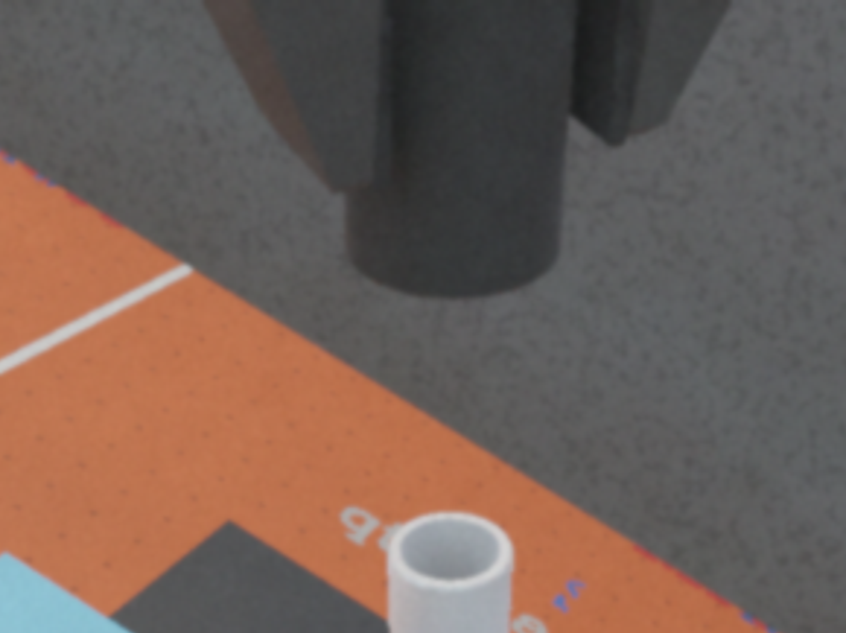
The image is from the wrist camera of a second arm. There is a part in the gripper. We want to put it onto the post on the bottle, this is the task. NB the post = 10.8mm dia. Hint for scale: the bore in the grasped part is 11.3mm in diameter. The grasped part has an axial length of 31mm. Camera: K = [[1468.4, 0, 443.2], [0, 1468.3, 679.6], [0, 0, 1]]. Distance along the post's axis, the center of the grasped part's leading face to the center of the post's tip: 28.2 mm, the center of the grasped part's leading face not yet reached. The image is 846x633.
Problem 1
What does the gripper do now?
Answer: It's lined up and straight, so push it straight on.
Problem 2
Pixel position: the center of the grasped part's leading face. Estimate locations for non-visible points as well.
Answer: [452, 248]
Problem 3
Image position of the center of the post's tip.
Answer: [450, 549]
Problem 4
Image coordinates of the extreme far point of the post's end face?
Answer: [450, 511]
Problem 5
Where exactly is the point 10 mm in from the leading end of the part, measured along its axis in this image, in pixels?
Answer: [453, 114]
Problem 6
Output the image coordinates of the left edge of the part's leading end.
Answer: [344, 247]
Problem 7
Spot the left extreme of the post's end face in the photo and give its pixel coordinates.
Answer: [388, 548]
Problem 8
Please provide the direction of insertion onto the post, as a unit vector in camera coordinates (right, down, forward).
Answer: [0.00, 0.73, 0.68]
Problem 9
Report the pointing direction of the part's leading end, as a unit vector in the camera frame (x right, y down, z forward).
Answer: [0.00, 0.73, 0.68]
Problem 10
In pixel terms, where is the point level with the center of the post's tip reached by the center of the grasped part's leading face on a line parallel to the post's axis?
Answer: [450, 549]
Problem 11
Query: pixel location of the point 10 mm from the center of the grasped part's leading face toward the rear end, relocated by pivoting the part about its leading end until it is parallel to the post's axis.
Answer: [453, 114]
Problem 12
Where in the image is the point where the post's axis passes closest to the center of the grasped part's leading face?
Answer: [452, 248]
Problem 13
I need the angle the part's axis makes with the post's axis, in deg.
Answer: 0.0
